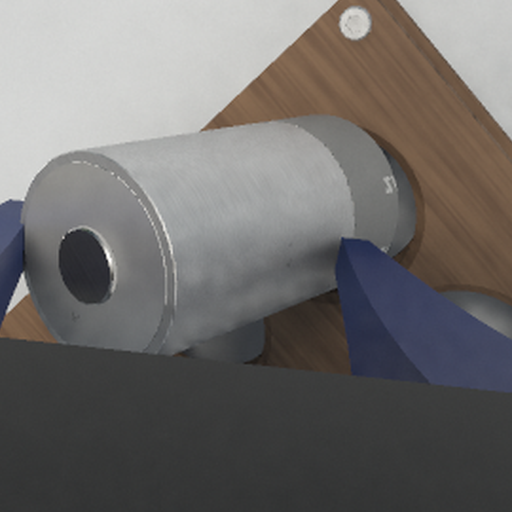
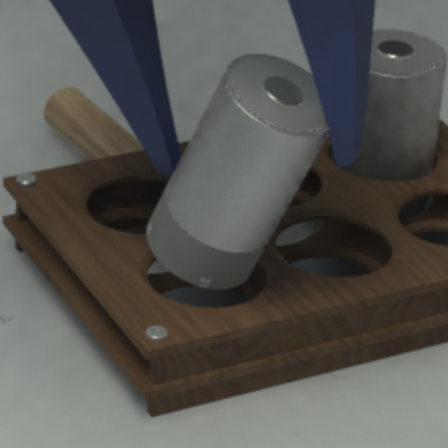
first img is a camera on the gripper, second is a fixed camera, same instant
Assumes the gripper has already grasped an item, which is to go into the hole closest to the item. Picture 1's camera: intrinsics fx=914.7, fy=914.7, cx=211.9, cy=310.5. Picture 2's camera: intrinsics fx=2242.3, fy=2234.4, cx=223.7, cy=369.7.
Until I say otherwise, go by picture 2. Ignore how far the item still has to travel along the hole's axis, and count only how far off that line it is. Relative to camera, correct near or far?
Far

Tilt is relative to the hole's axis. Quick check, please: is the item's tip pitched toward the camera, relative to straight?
No

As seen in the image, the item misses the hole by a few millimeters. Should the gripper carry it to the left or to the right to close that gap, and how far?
To the right, 3 mm

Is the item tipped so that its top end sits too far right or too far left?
right
